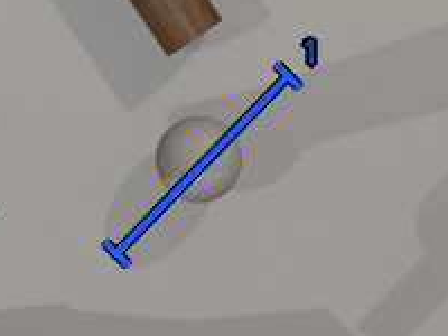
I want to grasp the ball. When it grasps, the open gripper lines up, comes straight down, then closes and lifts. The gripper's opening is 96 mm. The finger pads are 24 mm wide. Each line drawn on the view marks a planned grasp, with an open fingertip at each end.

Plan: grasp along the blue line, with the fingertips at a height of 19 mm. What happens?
It's held firmly, and lifts cleanly.
